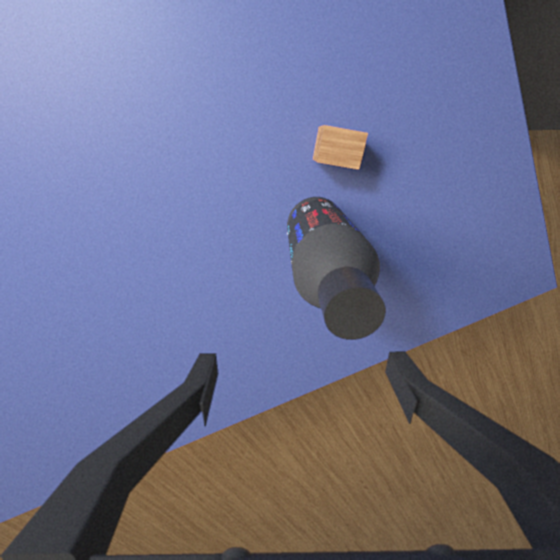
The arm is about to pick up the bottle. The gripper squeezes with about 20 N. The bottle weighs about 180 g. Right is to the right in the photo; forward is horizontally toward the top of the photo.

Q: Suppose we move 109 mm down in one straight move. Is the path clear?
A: No

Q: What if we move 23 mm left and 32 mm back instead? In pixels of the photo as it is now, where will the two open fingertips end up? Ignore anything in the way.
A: (173, 420) and (325, 418)

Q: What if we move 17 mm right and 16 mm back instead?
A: (262, 392) and (421, 391)

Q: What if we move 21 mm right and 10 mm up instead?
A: (269, 381) and (451, 379)

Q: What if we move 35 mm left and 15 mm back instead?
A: (138, 391) and (299, 389)
